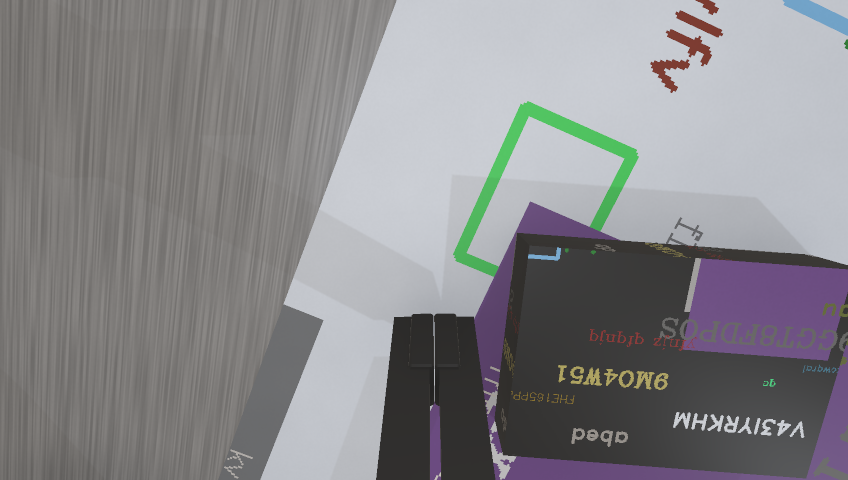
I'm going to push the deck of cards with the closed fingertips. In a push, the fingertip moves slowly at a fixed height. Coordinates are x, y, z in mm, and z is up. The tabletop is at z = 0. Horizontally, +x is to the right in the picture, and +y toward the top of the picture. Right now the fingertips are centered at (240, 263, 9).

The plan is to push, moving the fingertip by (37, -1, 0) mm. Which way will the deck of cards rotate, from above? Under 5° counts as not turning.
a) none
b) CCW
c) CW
a

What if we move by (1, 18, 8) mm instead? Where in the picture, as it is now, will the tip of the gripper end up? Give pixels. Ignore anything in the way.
(438, 286)
